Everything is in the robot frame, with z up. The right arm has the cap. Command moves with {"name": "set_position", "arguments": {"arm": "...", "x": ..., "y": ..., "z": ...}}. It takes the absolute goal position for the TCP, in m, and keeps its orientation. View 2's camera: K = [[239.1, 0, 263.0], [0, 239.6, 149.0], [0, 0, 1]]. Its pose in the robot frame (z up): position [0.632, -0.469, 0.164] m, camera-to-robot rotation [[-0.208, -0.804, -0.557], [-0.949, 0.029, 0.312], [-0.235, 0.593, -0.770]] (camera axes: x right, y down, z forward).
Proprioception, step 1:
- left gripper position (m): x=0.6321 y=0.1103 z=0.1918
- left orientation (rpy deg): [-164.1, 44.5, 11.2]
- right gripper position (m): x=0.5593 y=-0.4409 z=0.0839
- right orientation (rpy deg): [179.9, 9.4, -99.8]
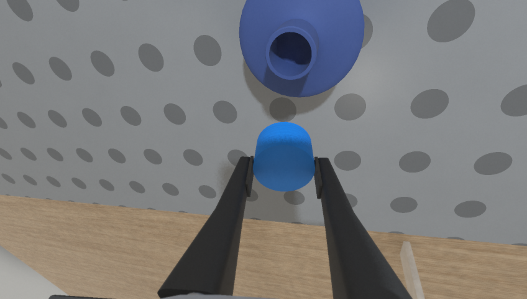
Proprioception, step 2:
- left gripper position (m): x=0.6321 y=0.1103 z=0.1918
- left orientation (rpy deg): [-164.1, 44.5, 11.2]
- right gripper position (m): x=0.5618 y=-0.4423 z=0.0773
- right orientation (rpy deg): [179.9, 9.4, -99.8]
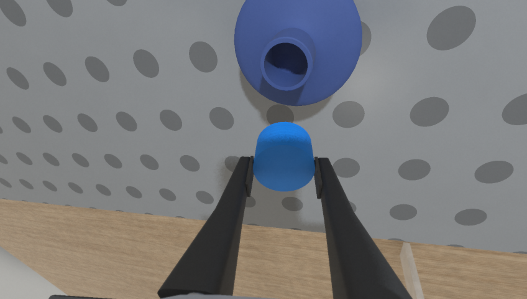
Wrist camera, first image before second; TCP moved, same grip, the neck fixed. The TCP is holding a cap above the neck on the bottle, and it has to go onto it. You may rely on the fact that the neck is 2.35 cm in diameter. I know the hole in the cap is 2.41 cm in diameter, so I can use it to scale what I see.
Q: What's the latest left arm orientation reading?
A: [-164.1, 44.5, 11.2]

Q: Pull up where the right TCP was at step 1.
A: x=0.5593 y=-0.4409 z=0.0839
